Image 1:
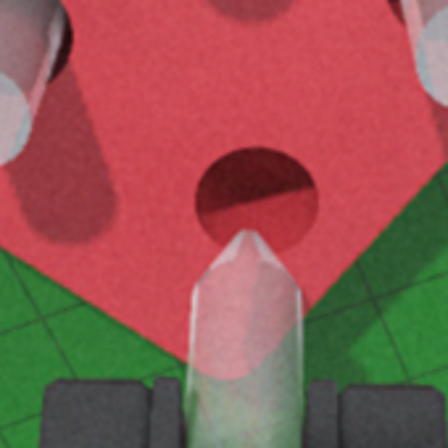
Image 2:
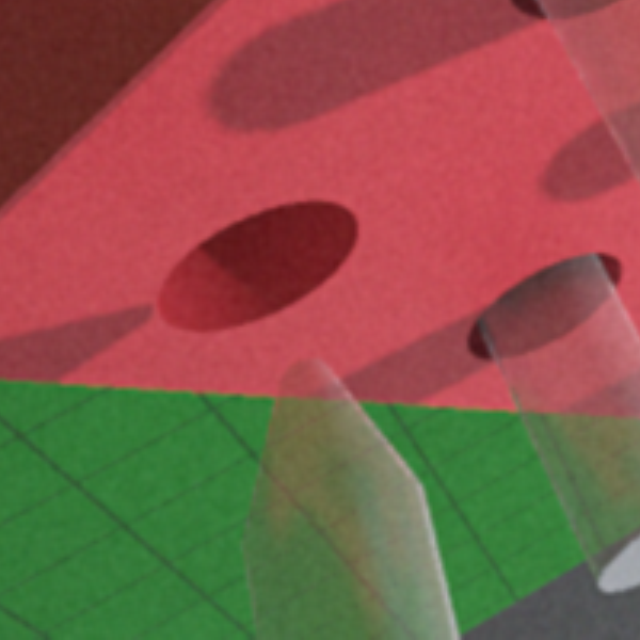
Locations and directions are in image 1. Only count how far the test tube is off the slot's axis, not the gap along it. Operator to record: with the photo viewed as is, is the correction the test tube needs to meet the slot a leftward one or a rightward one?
Rightward
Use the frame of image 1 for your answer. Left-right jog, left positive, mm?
-1 mm
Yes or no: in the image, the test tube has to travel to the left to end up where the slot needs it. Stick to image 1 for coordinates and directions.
No
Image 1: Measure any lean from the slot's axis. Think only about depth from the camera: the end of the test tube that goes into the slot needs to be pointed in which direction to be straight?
Away from the camera
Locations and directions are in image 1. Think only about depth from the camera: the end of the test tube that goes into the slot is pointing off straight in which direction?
Toward the camera
